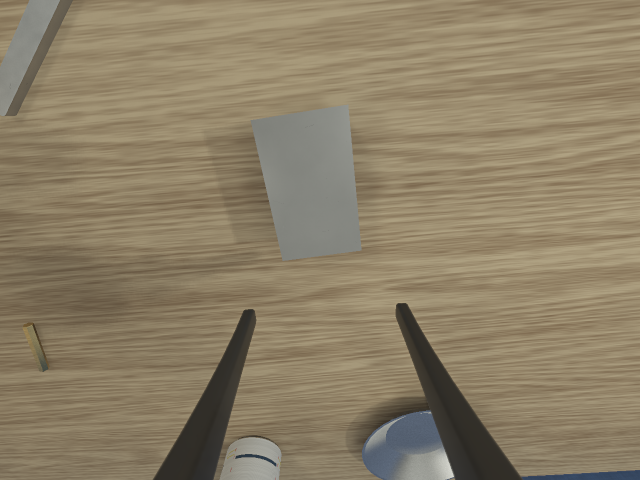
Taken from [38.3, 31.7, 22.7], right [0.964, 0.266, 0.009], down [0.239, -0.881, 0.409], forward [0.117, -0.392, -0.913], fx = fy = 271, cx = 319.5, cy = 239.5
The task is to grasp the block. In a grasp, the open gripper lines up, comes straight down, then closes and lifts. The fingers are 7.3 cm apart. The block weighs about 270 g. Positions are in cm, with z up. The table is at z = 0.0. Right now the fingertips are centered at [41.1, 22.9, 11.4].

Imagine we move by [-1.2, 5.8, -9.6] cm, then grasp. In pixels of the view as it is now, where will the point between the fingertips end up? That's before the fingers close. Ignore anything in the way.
[327, 167]

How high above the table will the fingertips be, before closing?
1.7 cm

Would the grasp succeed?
No

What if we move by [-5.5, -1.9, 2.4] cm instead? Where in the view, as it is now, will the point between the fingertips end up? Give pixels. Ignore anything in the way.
[196, 355]

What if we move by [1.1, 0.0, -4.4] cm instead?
[339, 273]

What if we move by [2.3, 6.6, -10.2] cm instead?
[373, 167]

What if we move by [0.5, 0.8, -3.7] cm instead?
[334, 266]
